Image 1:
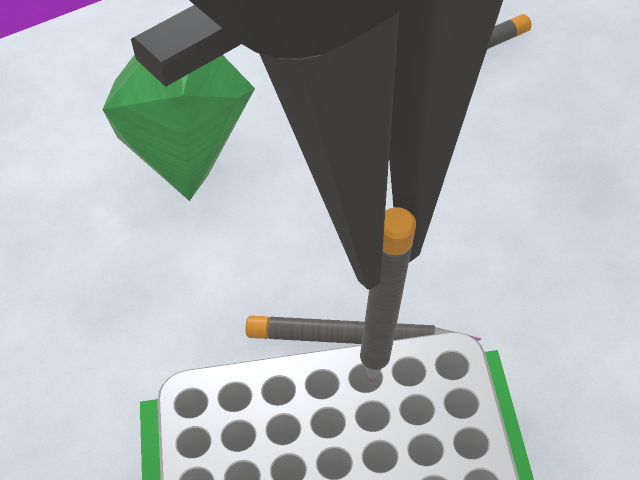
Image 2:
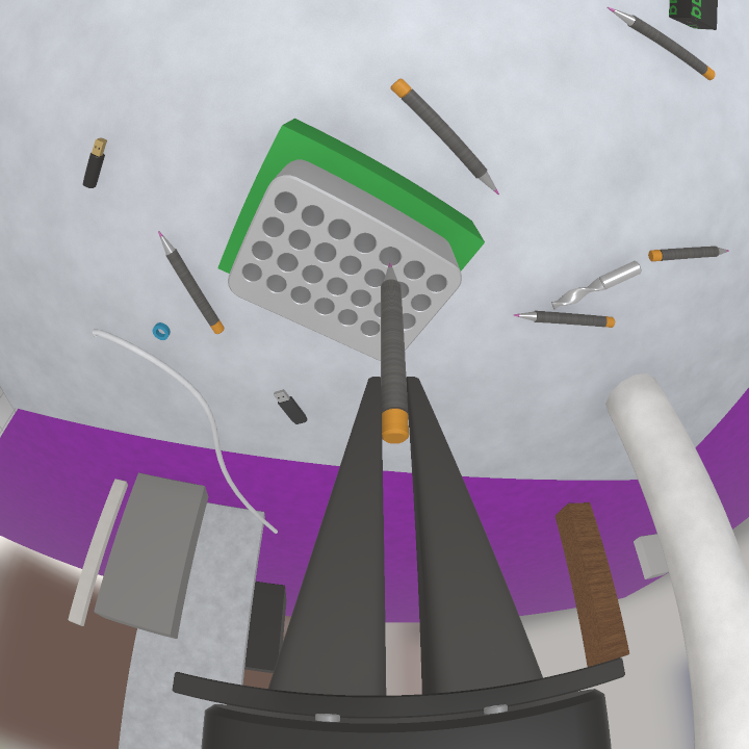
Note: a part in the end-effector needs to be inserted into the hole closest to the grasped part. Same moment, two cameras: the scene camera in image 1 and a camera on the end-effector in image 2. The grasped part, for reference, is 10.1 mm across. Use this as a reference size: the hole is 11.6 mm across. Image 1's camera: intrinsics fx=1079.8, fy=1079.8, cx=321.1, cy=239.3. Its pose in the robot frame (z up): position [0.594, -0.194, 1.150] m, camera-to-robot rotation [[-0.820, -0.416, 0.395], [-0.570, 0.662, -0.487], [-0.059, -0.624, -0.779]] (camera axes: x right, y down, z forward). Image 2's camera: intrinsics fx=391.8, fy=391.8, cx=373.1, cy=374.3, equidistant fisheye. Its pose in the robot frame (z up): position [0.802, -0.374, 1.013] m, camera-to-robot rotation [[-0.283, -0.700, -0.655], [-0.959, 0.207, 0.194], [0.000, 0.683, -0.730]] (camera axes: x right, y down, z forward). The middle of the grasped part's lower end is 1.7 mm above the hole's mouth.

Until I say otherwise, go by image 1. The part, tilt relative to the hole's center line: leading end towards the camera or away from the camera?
away
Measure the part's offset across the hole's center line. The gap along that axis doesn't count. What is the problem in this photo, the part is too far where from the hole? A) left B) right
B
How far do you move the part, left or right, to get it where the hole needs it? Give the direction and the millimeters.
2 mm left
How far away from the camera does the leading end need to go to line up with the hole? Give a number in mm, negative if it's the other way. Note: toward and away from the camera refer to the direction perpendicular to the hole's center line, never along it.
2
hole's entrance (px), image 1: (365, 377)
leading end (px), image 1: (370, 380)
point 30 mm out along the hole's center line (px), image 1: (363, 330)
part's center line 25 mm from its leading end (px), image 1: (376, 349)
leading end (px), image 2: (390, 263)
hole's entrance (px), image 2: (390, 257)
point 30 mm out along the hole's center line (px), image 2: (392, 284)
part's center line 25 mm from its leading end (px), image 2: (391, 293)
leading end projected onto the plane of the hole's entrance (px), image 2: (389, 262)
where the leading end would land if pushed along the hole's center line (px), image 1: (371, 383)
